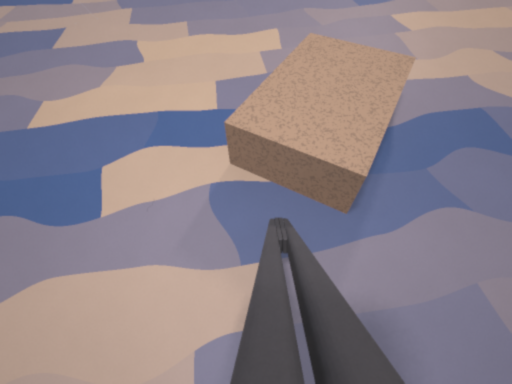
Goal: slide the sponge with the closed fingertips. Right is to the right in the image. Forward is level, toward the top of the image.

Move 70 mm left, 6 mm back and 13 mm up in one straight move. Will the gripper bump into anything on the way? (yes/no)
no

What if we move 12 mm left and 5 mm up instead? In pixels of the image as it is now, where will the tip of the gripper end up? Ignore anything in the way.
[252, 218]
